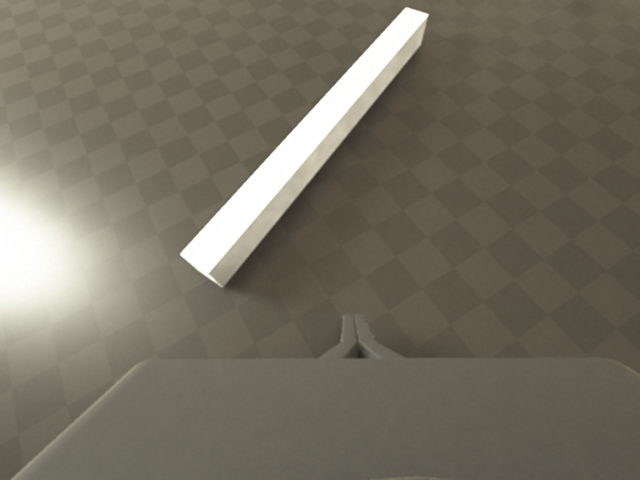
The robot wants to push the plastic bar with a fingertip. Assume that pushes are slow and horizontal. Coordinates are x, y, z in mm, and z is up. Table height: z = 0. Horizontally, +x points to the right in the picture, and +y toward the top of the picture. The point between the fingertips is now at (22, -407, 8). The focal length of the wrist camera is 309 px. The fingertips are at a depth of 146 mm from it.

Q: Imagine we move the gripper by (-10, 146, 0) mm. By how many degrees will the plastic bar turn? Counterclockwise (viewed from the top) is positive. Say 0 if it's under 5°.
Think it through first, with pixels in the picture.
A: The push goes from (353, 329) to (328, 110).
In the picture, it goes mostly up.
The center of mass is at (330, 123).
The push's line passes through the center of mass.
Pushing up, through the center of mass, slides it with almost no turn.
Answer: 0
